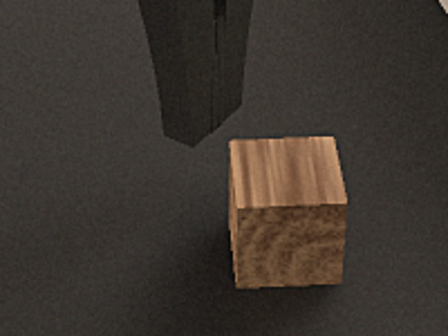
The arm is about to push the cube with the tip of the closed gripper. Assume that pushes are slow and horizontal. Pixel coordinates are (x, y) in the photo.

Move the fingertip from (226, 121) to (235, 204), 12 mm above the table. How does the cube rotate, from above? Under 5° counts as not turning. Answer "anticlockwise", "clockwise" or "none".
anticlockwise
